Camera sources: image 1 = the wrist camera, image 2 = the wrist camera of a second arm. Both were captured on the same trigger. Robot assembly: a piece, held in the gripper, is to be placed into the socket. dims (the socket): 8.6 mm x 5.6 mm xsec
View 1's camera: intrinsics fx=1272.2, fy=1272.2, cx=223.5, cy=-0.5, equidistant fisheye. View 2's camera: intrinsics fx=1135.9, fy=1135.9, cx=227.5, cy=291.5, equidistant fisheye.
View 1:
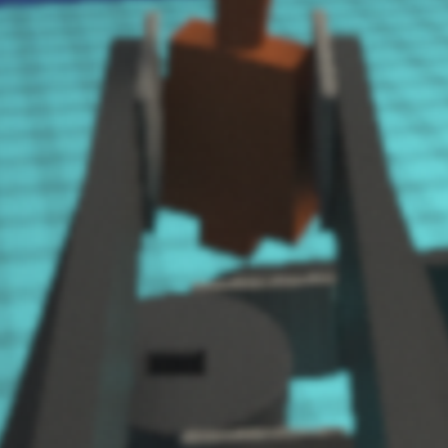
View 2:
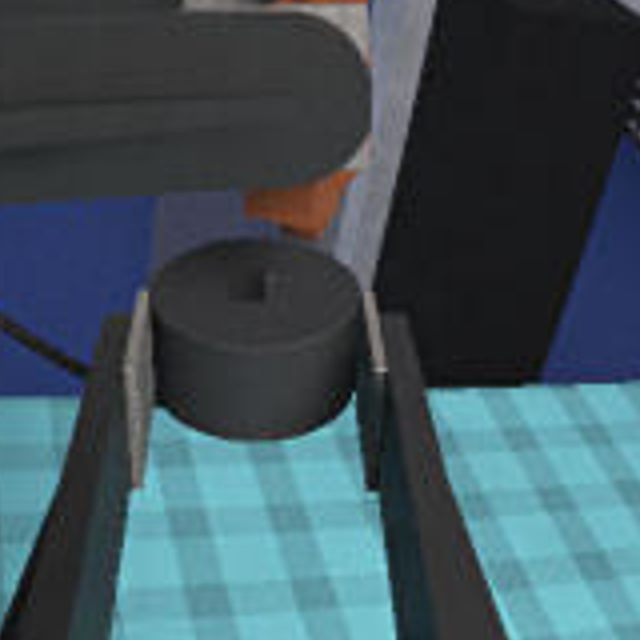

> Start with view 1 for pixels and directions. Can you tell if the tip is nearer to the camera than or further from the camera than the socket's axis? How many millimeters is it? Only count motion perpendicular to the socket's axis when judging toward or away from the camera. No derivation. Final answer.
8 mm further
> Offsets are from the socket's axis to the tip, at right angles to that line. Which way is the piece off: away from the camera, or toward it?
away
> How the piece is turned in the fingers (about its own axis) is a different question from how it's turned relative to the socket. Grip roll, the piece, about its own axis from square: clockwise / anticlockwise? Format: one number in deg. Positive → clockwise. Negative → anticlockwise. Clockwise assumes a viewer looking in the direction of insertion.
24
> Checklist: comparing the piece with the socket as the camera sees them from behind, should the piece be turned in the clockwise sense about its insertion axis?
No
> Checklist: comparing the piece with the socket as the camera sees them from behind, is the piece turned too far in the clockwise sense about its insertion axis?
Yes
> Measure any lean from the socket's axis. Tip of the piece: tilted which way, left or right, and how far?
3° to the left
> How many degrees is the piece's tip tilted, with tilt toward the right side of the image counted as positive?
-3°
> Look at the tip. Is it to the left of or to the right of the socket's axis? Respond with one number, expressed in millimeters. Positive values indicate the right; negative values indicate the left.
8
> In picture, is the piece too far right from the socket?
Yes
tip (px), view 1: (231, 246)
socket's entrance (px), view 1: (175, 363)
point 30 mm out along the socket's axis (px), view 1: (166, 184)
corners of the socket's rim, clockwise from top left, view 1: (144, 350), (206, 350), (205, 377), (142, 377)
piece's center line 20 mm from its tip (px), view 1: (236, 121)
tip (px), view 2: (308, 225)
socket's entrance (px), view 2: (245, 285)
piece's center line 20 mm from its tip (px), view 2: (313, 85)
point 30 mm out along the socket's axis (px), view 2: (244, 89)
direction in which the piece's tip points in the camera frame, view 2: [0.00, 0.83, 0.56]
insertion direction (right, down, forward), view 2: [0.01, 0.85, 0.52]
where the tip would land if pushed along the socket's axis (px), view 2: (305, 314)
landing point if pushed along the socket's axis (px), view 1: (232, 325)
